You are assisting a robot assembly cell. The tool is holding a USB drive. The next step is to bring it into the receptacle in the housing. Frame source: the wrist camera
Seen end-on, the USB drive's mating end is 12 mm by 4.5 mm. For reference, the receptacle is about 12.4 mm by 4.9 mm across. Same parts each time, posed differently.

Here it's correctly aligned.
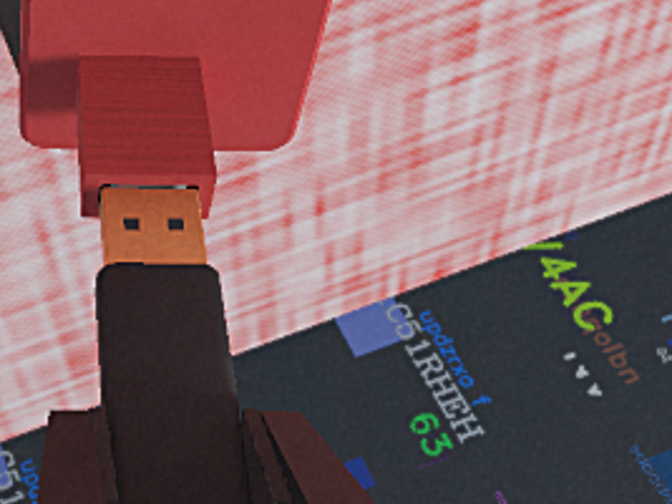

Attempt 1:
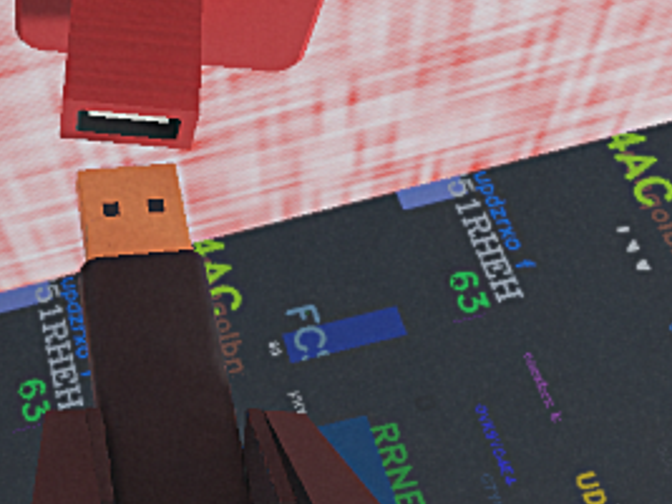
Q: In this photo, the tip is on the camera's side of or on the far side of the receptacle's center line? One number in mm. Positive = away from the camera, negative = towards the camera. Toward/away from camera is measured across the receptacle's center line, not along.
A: 4.3
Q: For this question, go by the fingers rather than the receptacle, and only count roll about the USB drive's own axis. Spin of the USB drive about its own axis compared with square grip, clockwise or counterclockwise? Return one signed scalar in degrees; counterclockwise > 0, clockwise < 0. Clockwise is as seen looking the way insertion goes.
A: 0
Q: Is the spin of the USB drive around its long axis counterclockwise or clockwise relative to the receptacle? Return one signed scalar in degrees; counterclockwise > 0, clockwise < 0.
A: 0
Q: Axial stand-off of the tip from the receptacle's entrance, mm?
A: 4.3 mm

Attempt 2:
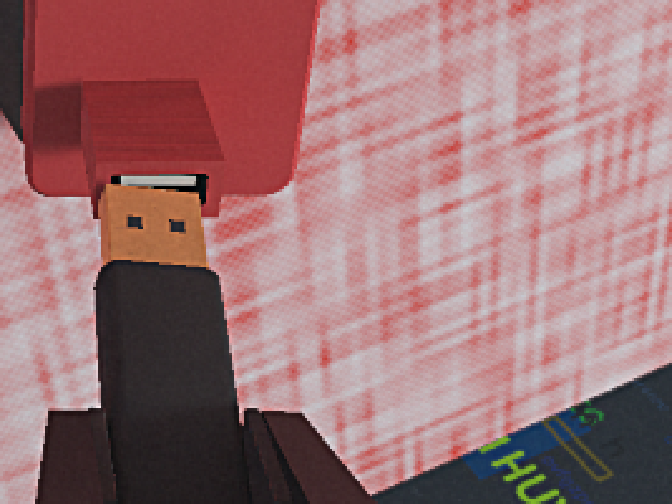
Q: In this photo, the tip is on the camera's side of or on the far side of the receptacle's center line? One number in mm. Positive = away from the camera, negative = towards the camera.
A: -0.8
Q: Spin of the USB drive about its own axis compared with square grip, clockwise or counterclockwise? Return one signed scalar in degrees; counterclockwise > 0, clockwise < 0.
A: -8
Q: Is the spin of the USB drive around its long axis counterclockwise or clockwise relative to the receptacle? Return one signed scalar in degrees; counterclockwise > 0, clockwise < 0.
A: -8
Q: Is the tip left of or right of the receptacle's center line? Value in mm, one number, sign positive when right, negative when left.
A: -1.5
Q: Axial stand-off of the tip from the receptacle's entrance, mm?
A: 2.1 mm

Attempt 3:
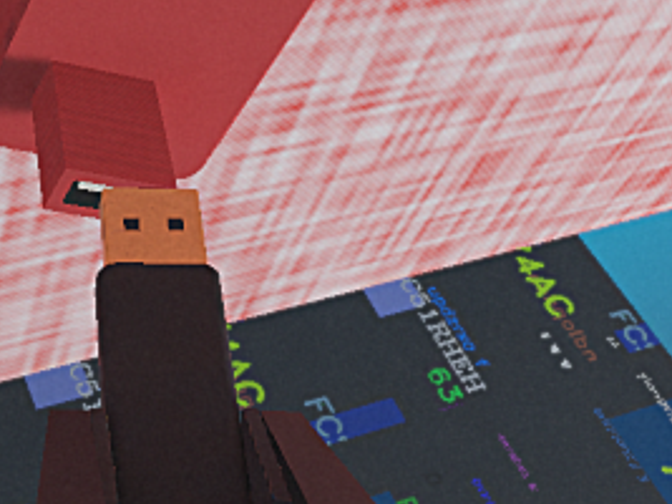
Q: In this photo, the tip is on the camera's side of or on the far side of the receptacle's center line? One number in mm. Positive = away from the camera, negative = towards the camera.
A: -8.9
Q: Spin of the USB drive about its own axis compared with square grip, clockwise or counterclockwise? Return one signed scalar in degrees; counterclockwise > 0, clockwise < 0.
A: 0
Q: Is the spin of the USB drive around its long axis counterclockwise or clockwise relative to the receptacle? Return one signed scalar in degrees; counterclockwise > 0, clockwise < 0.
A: 18
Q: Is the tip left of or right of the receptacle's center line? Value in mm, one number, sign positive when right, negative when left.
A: 4.9
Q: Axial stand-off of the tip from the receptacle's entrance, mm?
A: 8.0 mm

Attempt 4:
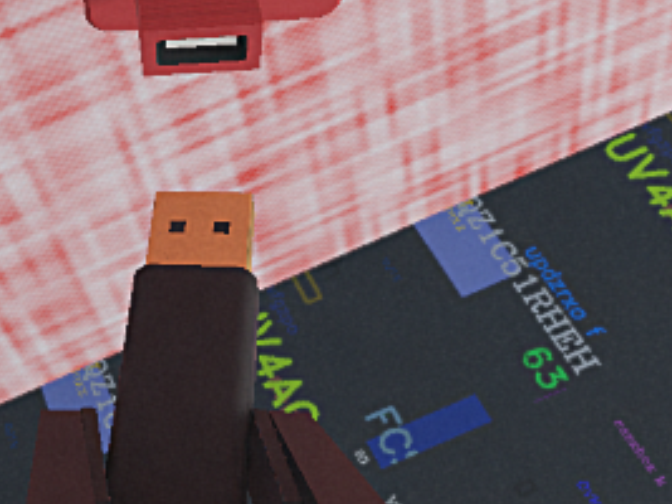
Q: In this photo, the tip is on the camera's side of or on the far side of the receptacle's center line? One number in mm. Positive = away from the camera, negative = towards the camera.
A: 2.7
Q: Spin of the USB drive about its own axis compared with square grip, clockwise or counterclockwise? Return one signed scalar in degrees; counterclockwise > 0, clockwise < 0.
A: 14
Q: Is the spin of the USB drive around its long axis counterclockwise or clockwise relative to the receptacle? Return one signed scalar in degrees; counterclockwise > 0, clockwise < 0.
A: 7
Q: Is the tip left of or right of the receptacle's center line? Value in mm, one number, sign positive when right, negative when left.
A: -2.5
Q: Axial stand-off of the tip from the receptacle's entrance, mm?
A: 23.5 mm

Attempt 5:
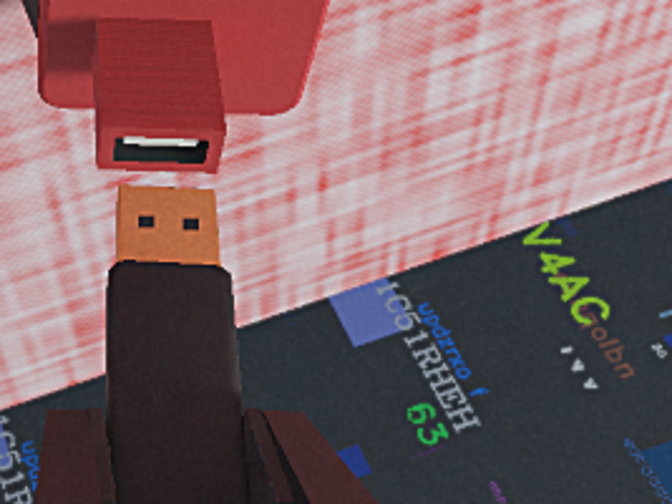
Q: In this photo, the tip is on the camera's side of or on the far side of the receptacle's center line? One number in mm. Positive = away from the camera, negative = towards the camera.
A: -2.4
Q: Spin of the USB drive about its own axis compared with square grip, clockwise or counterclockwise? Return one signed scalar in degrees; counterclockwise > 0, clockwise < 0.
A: 0
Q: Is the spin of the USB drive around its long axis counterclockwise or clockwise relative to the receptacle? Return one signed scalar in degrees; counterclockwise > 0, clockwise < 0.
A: 1
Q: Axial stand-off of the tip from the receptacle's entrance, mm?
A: 9.5 mm

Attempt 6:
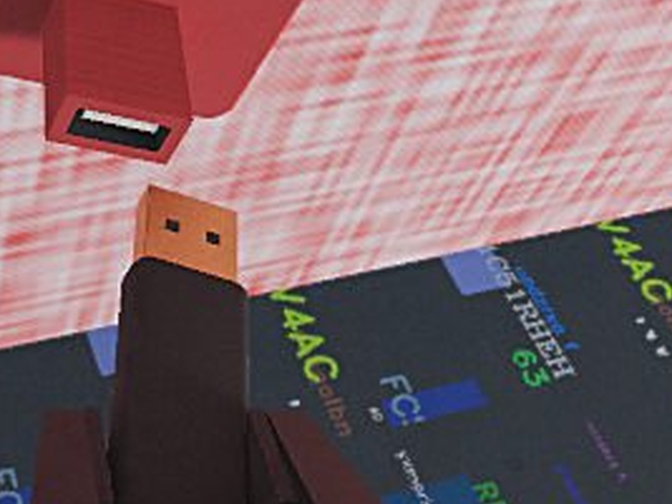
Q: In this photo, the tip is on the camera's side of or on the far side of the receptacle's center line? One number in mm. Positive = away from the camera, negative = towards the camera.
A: 10.4
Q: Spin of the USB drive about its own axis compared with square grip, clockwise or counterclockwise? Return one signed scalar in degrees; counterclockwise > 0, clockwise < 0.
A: -16
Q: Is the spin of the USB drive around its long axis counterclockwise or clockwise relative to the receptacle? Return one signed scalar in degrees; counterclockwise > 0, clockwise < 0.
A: 0
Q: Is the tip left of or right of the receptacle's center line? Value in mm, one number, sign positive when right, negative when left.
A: 7.4
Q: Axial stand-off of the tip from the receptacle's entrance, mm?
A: 4.7 mm
